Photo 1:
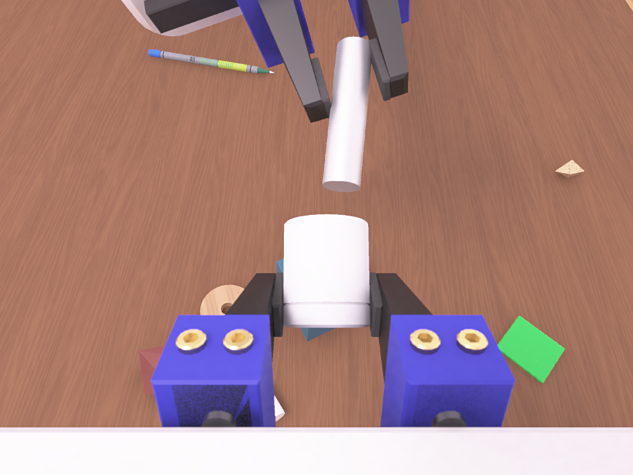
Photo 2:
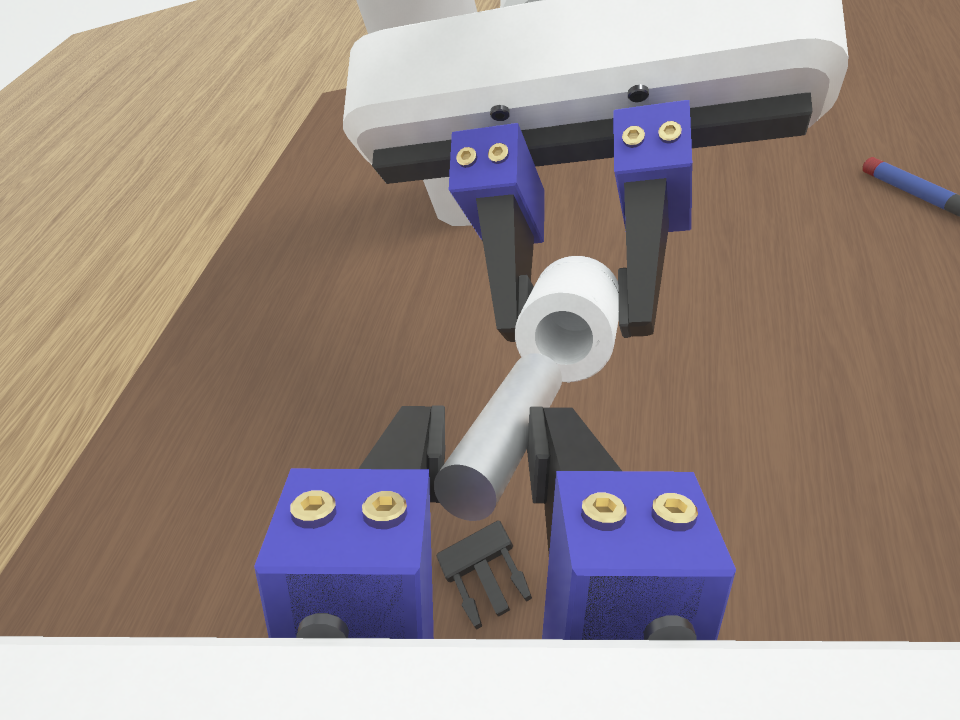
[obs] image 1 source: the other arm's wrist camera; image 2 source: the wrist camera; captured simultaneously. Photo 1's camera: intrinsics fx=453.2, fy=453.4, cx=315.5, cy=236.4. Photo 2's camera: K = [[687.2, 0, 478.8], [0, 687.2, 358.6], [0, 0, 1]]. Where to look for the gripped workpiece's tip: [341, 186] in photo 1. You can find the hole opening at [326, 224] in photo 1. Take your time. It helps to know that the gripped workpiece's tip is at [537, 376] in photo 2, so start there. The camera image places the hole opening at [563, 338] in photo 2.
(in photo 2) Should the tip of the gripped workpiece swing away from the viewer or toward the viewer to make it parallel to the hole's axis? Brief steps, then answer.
Tip at [537, 376]
30 mm back along its center line: [490, 451]
If it were straight, that would be at [508, 454]
The difference has a component of 4.7 px away from the viewer
At about 4.84 px/mm, that's 4.7 / 4.84 = 1.0 mm
Its back end leans asin(1.0 / 30) = 2° that way, so its tip points toward the viewer
Answer: away
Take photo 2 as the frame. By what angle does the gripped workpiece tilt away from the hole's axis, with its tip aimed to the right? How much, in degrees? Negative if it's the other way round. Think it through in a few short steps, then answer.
Tip at [537, 376]
30 mm back along its center line: [490, 451]
If it were straight, that would be at [508, 454]
The difference has a component of 17.6 px to the left
At about 5.89 px/mm, that's 17.6 / 5.89 = 3.0 mm
Its back end leans asin(3.0 / 30) = 6° that way, so its tip points to the right
Answer: 6
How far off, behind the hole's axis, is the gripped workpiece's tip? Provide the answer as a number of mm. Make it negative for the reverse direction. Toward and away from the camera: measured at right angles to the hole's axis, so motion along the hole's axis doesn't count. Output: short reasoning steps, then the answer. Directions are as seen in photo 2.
Photo 2: tip at [537, 376], hole at [563, 338]
Photo 1: tip at [341, 186], hole at [326, 224]
Let g be the gap along the axis, d the offset away from photo 2's camera, and s the offset to the right in photo 2
s ≈ -2.5 mm
In photo 2 it looks 9.2 mm out along the axis: 0.41 g + 0.91 d + 0.02 s = 9.2
In photo 1 it looks 10.4 mm out along the axis: 0.98 g - 0.2 d - 0.08 s = 10.4
Solving: g = 11.4 mm, d = 5.0 mm
Answer: 5.0
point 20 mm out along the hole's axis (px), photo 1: [325, 152]
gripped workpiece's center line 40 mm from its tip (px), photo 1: [354, 55]
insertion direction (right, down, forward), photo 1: [0.00, 0.98, -0.19]
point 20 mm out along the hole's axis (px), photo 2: [549, 378]
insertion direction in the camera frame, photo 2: [0.24, -0.42, 0.88]
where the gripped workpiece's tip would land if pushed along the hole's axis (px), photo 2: [546, 353]
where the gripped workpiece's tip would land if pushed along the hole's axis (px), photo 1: [341, 227]
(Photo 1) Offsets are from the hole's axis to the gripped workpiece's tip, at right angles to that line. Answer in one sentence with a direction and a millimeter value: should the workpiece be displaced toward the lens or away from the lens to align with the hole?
It should be displaced 3.7 mm toward the lens.
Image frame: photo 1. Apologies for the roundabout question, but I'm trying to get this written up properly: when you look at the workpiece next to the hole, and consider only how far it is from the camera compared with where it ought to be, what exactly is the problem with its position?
It's too far from the camera
